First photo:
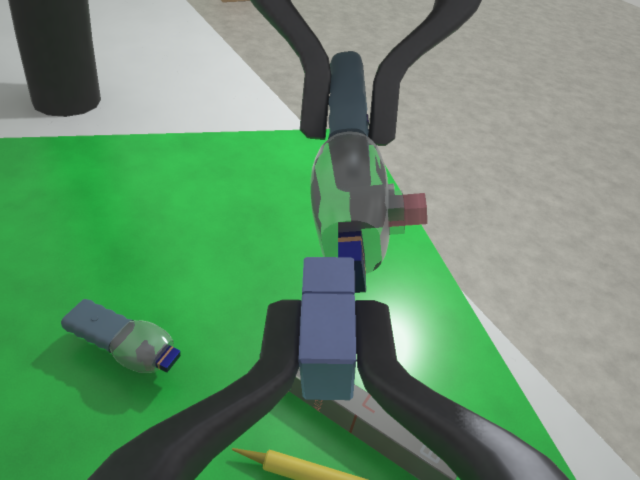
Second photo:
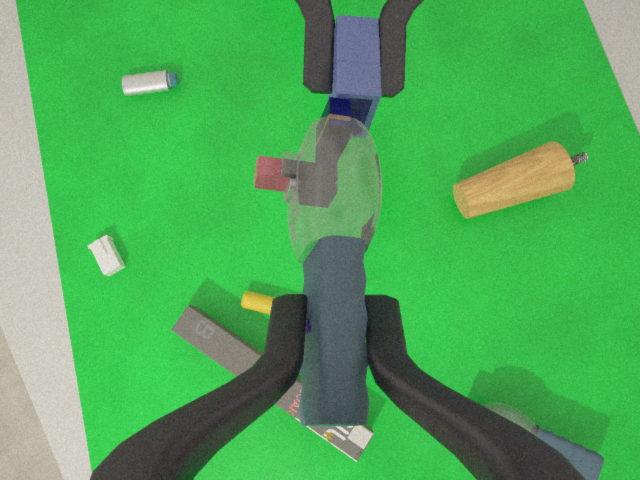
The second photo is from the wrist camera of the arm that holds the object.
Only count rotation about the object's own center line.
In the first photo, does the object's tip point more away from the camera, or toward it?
Toward
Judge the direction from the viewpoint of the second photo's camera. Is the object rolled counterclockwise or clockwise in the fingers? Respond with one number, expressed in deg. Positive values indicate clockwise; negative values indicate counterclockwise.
15
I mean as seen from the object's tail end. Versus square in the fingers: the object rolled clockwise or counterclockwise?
Clockwise
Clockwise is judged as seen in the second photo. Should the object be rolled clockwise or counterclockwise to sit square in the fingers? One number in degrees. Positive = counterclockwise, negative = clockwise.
15
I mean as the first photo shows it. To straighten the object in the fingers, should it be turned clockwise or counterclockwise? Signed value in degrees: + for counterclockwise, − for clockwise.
-15
